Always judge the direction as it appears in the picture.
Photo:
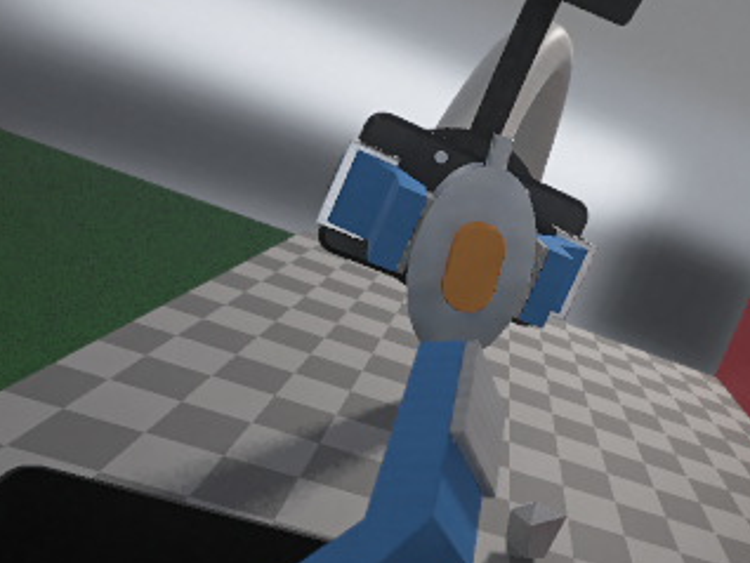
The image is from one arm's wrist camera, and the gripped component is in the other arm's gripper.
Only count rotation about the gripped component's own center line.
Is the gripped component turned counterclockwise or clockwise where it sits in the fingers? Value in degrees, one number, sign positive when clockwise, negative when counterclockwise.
-8
